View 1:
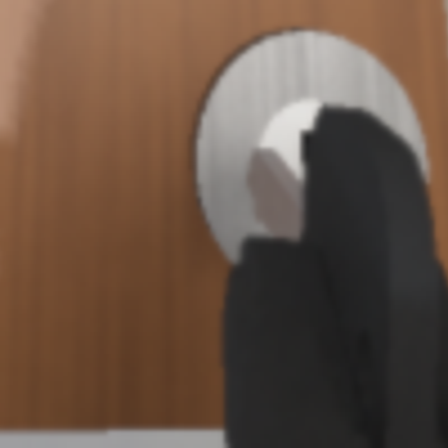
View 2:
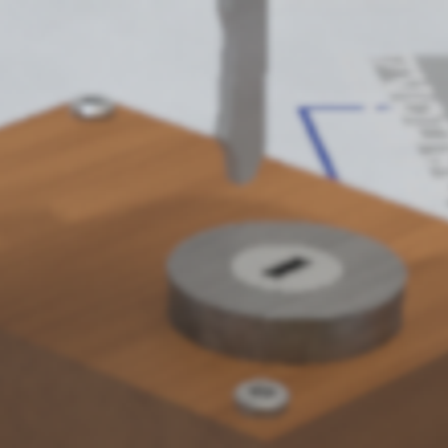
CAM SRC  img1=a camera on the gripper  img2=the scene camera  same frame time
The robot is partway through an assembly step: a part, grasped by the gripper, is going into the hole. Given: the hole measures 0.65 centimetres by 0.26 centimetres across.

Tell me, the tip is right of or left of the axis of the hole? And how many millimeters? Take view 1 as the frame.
left, 7.5 mm
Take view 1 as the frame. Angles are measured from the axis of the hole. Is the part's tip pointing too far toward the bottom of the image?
No
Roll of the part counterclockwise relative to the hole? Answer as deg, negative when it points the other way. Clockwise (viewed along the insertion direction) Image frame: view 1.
-6
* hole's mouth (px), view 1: (312, 163)
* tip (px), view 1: (257, 174)
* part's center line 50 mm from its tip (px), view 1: (394, 376)
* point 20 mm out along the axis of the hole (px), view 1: (356, 201)
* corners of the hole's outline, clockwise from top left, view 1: (299, 129), (322, 129), (325, 198), (302, 198)
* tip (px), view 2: (239, 180)
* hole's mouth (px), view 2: (286, 268)
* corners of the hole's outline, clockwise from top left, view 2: (258, 273), (296, 256), (315, 263), (276, 280)
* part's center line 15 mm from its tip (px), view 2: (239, 45)
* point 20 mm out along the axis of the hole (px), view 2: (296, 86)
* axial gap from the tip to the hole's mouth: 7.7 mm
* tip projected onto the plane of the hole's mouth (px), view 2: (236, 247)
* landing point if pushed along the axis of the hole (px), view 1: (246, 161)
